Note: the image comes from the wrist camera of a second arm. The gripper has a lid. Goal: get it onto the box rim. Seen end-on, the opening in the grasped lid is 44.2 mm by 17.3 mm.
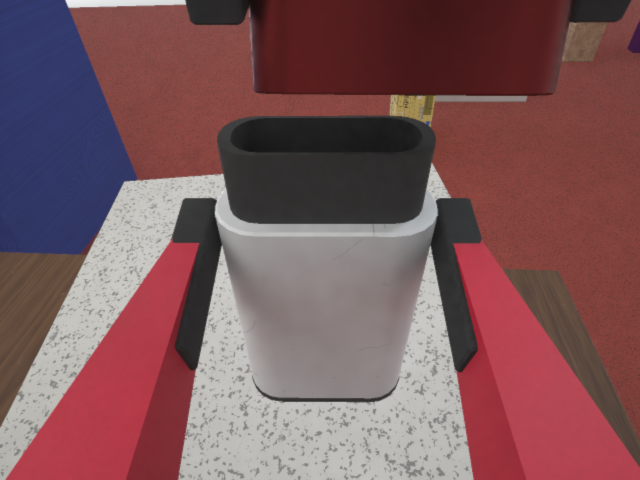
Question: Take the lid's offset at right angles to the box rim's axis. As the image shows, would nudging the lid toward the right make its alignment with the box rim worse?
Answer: Yes

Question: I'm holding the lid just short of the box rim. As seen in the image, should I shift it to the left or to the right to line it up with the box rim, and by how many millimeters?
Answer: To the left, 12.0 mm

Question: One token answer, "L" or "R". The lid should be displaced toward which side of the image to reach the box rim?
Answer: L

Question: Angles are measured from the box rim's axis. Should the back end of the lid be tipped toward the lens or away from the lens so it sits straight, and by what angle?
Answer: Toward the lens, 20.1°

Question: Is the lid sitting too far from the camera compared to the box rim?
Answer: No
